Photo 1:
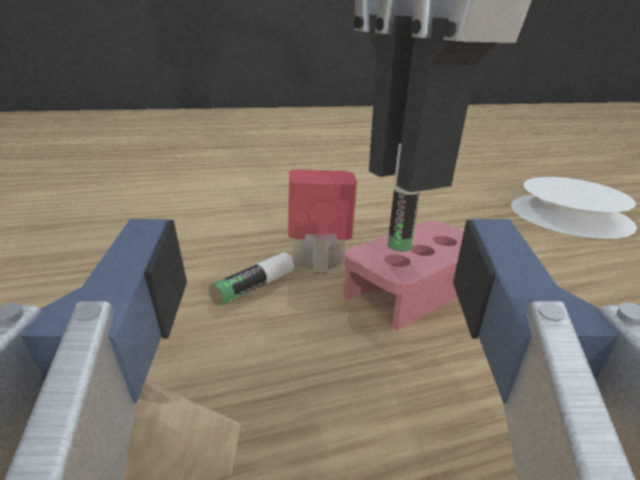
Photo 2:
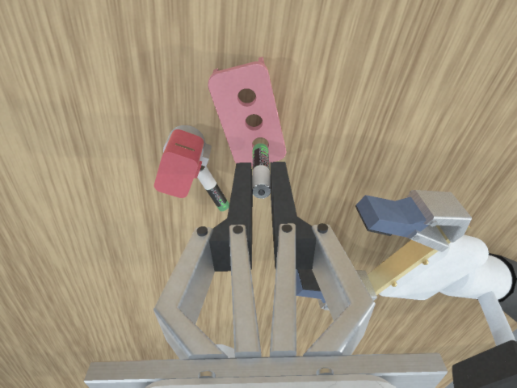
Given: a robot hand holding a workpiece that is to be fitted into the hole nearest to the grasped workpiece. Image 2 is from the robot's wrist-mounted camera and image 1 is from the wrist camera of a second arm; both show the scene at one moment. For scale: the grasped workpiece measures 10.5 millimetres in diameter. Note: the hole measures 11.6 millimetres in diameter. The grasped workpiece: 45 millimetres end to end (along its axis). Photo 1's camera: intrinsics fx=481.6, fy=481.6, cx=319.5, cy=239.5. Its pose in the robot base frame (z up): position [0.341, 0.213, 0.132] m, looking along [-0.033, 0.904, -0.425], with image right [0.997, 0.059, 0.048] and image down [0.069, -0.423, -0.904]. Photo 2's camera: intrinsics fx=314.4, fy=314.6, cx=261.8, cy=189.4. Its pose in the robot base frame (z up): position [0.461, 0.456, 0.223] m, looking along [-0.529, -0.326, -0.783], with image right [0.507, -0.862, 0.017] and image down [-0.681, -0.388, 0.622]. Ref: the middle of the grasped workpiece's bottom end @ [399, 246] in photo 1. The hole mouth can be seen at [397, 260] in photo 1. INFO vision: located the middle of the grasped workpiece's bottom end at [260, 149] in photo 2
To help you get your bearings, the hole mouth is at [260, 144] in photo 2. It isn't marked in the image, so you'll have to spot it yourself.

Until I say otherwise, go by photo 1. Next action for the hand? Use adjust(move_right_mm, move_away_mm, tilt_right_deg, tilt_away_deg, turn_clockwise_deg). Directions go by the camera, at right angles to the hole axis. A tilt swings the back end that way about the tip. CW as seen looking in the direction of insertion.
adjust(0.0, 0.0, 0, 0, 0)

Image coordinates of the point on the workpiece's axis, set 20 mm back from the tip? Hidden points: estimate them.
[405, 202]

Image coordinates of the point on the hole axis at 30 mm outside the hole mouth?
[406, 194]

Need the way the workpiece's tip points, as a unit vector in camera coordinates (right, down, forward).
[-0.05, 0.90, 0.43]

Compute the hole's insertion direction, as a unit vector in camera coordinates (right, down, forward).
[-0.05, 0.90, 0.43]

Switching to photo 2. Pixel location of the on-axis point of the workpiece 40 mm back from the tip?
[261, 187]

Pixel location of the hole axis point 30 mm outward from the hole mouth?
[261, 170]

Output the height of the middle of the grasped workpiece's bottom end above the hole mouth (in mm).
6.5 mm

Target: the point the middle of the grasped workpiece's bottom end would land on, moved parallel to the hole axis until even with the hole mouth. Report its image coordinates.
[260, 144]

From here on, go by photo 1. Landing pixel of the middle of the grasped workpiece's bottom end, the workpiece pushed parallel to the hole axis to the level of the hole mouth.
[397, 260]

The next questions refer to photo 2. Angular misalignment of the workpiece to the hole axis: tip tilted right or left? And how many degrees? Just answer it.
0°

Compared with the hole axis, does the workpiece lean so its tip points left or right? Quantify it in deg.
0°
